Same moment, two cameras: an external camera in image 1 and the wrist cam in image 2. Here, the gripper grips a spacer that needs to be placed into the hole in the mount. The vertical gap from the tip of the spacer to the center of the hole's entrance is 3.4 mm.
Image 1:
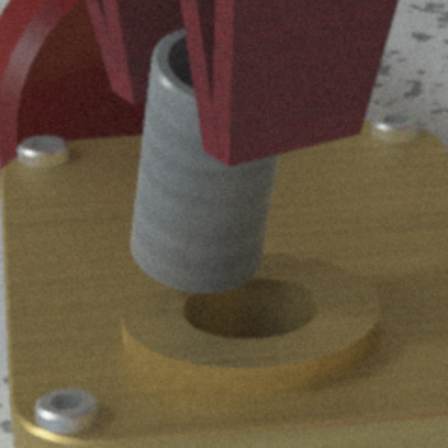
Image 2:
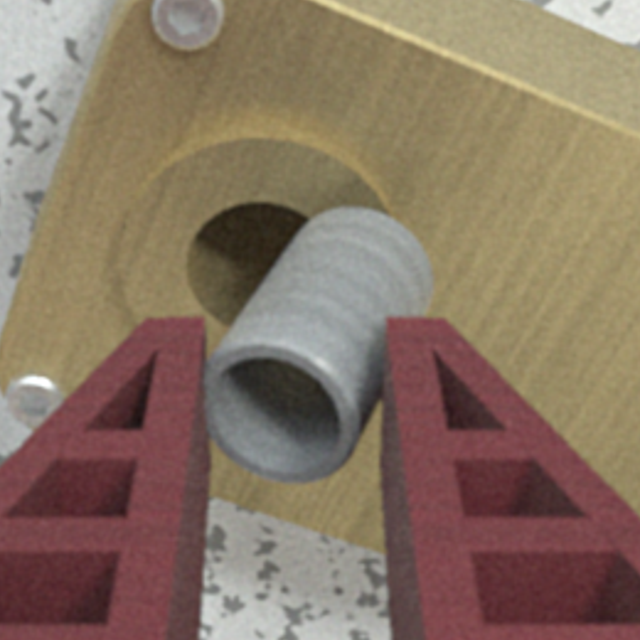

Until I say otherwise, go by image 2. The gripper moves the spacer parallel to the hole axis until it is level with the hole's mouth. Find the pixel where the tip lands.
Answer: [358, 258]
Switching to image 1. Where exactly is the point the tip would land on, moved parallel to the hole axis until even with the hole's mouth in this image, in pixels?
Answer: [198, 278]
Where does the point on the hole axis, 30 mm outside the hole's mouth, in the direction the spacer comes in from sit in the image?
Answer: [239, 28]
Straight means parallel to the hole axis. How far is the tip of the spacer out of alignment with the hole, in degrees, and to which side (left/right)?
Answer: 9 degrees, left
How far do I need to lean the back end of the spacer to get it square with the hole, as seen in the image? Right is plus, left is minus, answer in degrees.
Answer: -9°
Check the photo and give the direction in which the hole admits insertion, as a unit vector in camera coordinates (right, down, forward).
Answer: [0.01, 0.88, 0.48]
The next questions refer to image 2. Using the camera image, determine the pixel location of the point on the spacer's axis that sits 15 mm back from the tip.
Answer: [309, 359]
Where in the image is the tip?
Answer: [360, 276]
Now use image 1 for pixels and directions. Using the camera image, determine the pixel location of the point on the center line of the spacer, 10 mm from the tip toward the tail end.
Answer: [207, 174]
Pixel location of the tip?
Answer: [196, 248]
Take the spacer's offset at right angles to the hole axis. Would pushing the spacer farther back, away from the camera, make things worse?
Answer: Yes
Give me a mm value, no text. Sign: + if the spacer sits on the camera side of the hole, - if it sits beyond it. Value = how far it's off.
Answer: -7.6
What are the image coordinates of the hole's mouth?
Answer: [251, 308]
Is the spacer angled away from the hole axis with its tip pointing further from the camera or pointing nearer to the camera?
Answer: further
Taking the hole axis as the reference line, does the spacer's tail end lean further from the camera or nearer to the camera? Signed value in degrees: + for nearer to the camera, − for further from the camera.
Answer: 16
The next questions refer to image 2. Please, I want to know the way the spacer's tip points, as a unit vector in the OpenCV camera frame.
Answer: [0.32, -0.55, 0.77]
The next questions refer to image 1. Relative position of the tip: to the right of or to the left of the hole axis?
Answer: left
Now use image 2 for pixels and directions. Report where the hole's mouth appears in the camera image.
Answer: [260, 269]
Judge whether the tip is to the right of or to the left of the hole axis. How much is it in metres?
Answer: 0.0093 m right
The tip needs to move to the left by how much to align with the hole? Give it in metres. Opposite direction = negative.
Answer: 0.0093
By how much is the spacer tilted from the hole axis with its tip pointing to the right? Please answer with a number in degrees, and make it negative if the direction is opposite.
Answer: 18
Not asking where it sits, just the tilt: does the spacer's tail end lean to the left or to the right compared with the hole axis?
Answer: left
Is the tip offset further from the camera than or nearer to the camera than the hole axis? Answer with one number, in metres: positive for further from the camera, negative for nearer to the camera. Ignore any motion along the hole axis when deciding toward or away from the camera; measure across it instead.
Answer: -0.0009
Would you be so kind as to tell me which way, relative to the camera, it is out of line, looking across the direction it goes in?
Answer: Toward the camera
